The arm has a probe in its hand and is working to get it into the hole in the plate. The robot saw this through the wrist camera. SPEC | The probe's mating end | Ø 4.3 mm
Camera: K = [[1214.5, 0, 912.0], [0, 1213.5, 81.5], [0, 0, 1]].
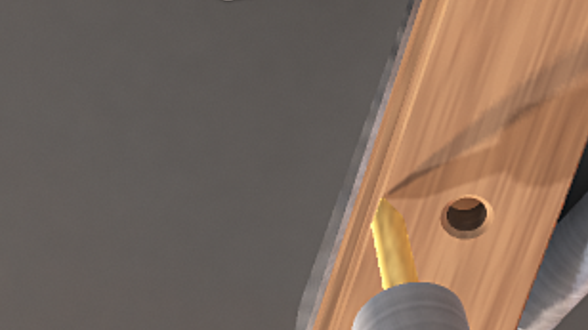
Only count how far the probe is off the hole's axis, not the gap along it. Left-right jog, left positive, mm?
-11 mm
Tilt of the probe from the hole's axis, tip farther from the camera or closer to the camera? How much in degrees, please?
7 degrees closer
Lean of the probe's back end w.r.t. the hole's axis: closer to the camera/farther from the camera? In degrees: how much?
7 degrees farther
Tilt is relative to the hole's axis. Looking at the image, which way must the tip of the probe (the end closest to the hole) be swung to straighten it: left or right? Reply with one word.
right
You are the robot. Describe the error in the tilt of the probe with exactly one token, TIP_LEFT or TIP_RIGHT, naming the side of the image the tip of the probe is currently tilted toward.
TIP_LEFT
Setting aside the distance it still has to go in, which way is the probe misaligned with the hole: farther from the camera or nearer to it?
Nearer
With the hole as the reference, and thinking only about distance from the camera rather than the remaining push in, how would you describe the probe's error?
Closer to the camera than the target
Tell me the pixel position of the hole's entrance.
[467, 217]
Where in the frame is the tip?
[383, 199]
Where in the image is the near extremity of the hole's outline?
[466, 200]
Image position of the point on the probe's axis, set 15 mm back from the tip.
[396, 260]
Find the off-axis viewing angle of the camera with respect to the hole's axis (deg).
28
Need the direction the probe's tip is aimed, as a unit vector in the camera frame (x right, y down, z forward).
[-0.45, -0.47, 0.76]
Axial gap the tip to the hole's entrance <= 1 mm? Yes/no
yes
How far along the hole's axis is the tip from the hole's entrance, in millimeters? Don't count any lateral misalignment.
0 mm
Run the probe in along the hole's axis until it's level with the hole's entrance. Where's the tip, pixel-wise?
[383, 197]
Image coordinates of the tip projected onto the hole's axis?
[467, 218]
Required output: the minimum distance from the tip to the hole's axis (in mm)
12
